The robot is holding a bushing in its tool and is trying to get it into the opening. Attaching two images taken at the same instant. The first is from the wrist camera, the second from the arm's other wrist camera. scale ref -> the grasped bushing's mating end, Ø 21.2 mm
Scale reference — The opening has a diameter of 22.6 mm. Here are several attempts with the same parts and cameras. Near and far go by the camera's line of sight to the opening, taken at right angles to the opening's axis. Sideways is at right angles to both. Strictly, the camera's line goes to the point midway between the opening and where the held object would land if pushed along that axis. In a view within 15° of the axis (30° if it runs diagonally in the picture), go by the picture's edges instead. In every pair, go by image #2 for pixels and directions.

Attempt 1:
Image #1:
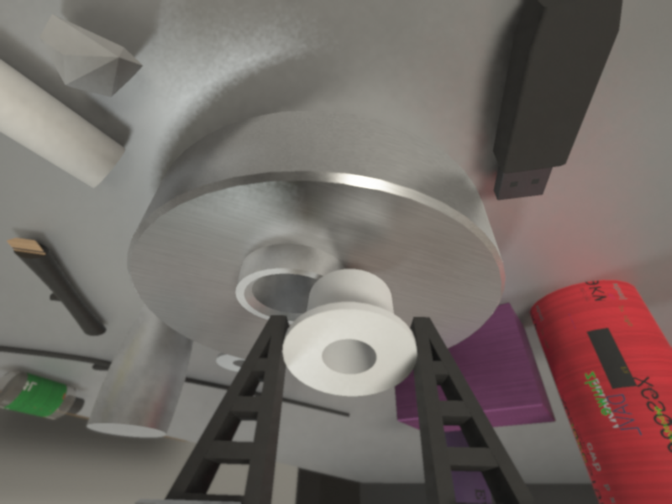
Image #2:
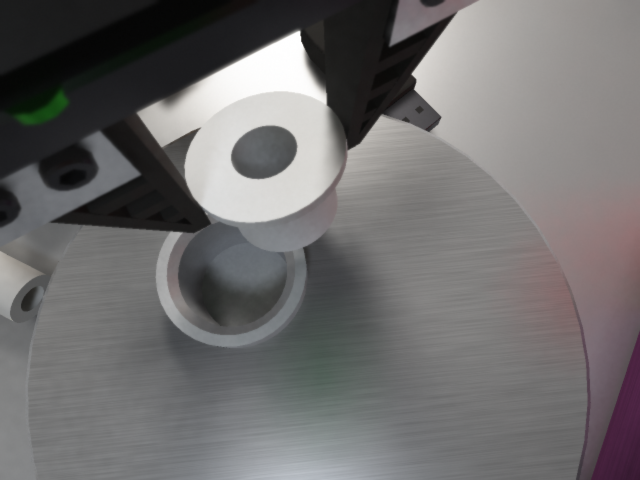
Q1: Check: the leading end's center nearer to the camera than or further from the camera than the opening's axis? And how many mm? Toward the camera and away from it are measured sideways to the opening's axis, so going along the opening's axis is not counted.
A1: further, 6.1 mm

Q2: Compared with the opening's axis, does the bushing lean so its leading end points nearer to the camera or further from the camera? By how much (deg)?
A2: nearer, 17°

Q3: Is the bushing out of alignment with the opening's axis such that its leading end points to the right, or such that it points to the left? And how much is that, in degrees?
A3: right, 2°

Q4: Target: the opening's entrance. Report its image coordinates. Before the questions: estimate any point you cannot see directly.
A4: (231, 269)

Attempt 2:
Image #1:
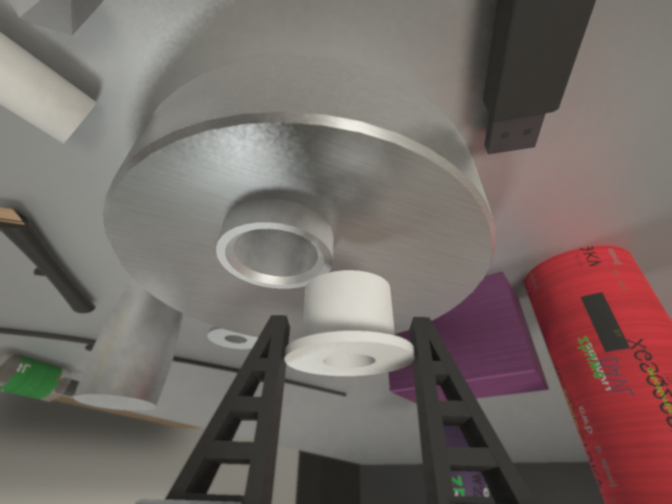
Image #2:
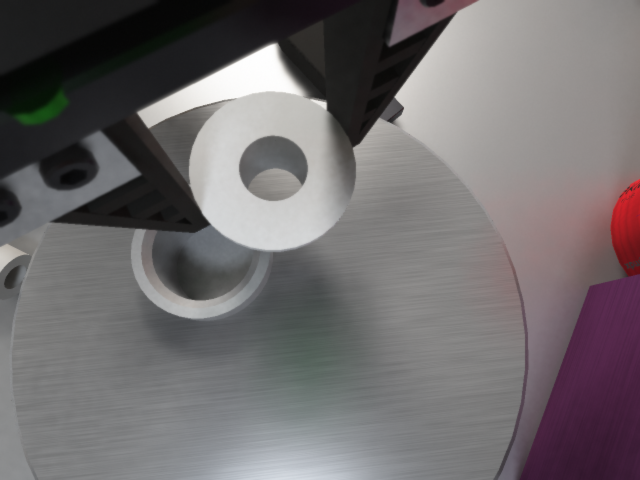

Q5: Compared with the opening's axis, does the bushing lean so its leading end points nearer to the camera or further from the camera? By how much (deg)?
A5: further, 3°

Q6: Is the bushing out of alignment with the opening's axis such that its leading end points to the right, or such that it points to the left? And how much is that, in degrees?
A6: left, 1°

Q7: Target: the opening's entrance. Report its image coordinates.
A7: (201, 248)

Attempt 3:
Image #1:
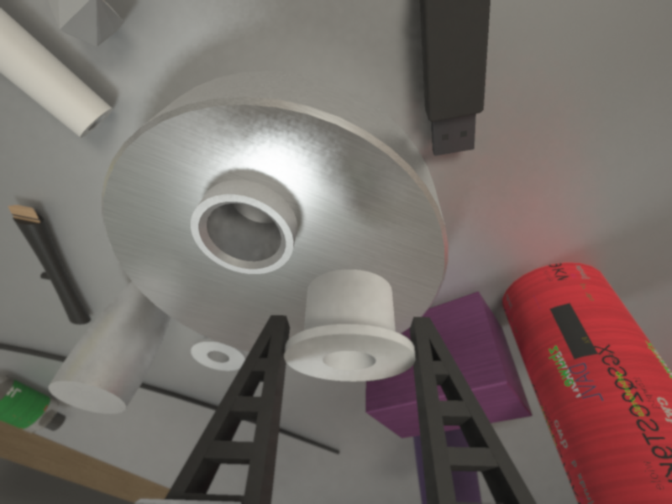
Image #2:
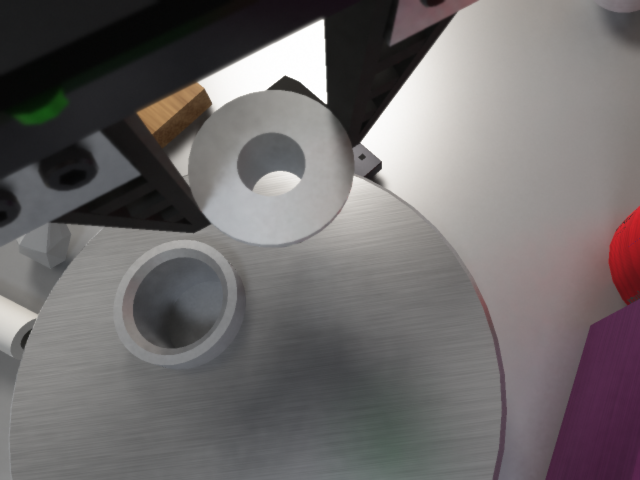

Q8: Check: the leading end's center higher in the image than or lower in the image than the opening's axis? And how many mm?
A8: higher, 15.5 mm

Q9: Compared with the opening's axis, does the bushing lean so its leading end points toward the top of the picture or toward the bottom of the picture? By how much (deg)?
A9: up, 8°

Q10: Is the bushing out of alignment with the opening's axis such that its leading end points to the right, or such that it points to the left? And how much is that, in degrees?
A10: left, 7°

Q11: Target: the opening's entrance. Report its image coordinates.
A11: (174, 299)

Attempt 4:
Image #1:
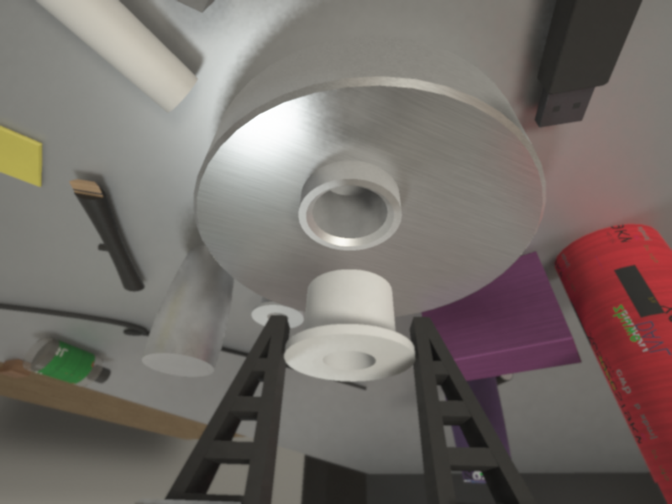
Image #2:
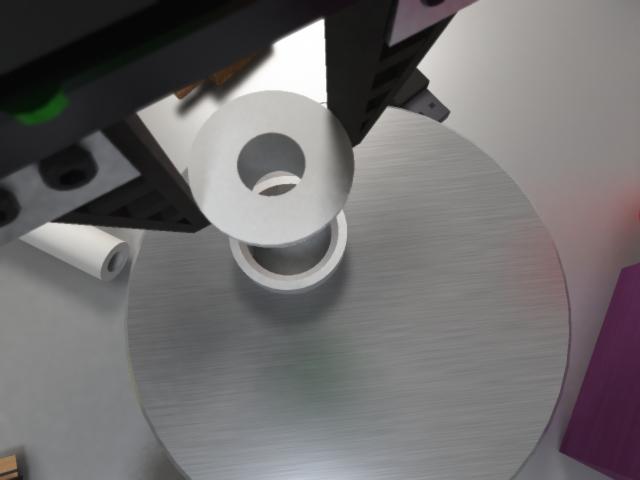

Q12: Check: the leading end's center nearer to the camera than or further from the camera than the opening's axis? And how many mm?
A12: 0.0 mm

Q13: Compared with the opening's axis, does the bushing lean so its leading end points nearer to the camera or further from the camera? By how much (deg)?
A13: 0°

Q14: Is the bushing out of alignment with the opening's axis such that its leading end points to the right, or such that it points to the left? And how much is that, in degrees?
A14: 0°

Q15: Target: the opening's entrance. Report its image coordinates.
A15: (288, 231)
